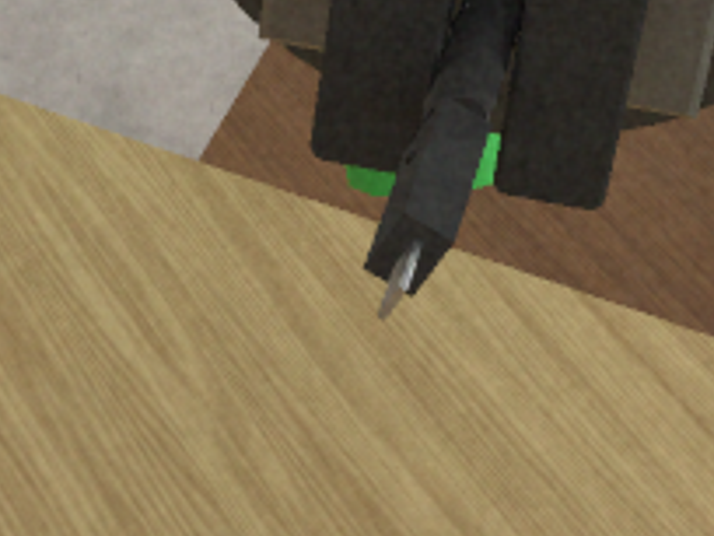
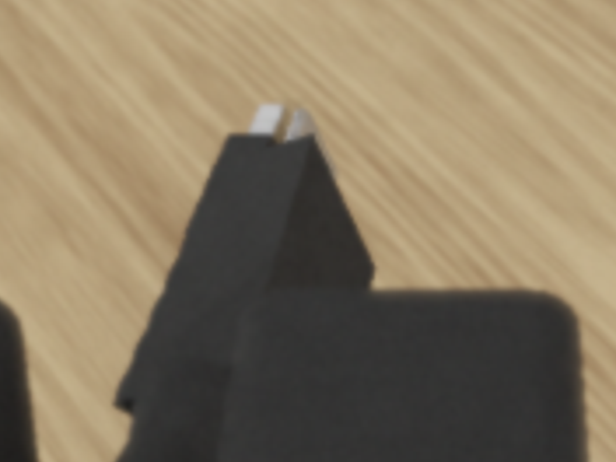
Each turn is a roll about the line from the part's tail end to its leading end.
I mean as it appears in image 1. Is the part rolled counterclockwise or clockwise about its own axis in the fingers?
Clockwise

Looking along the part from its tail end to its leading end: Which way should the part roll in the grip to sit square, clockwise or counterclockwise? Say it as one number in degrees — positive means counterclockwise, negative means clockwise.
-21
